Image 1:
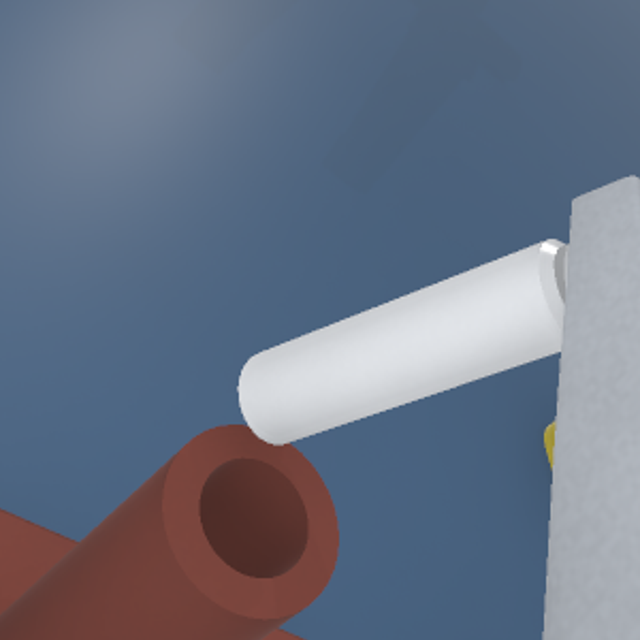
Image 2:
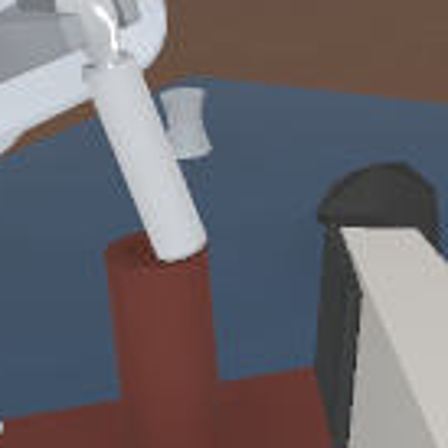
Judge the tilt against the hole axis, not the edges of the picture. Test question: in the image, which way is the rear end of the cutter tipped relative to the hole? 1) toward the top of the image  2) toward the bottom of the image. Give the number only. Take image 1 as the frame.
2
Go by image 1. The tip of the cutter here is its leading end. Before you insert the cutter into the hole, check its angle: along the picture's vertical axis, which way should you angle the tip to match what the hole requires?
Down
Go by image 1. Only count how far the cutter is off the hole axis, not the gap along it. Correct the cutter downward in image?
Yes
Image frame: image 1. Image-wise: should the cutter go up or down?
Down
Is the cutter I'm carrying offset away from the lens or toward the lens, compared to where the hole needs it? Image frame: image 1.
It's offset away from the lens.
